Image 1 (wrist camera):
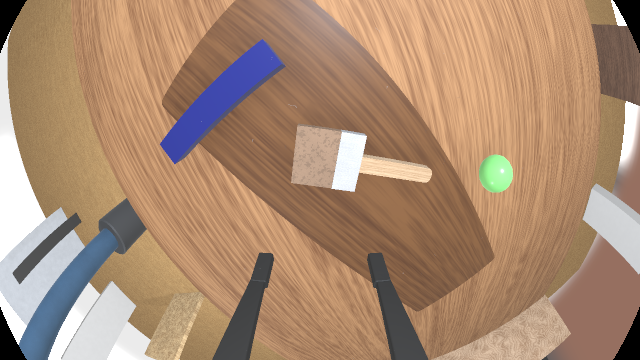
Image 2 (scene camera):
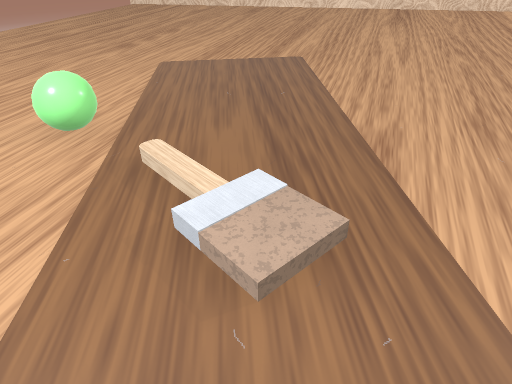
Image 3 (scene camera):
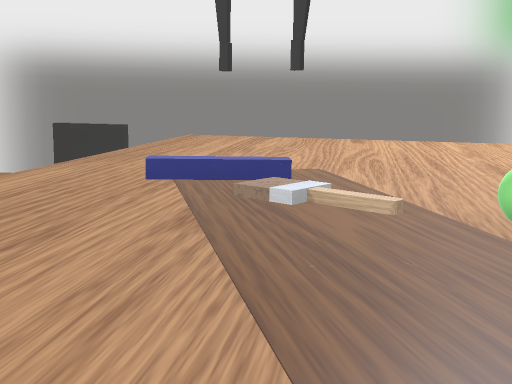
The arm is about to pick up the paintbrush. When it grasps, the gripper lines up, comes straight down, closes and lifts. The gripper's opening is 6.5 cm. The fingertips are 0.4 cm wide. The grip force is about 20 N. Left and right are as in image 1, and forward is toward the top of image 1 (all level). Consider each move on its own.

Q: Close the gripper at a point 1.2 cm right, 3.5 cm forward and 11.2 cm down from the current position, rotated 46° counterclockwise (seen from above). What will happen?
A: A finger hits the paintbrush on the way in.

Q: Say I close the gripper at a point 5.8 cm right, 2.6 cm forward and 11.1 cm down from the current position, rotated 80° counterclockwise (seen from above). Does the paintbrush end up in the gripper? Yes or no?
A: Yes

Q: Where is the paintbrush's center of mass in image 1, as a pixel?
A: (350, 161)
